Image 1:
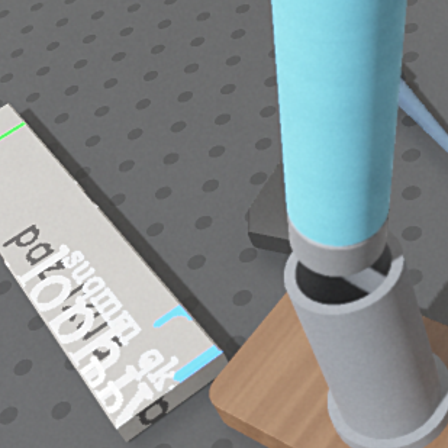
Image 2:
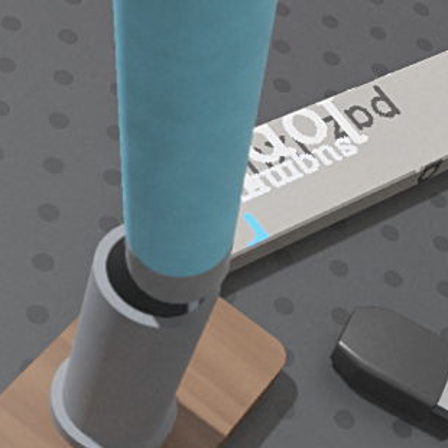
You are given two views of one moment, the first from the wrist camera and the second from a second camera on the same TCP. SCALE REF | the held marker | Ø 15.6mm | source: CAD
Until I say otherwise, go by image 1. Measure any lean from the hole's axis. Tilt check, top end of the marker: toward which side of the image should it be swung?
Left
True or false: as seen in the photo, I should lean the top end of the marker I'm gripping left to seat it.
True
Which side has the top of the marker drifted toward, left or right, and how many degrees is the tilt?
Right, 10°
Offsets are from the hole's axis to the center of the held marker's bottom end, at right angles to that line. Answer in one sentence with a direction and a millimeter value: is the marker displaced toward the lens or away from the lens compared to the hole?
It is displaced 2.0 mm away from the lens.
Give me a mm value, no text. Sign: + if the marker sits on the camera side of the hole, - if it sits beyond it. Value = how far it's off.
-2.0
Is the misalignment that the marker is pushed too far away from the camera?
Yes
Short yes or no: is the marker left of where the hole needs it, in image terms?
No
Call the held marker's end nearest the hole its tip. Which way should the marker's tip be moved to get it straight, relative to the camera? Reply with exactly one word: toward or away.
toward
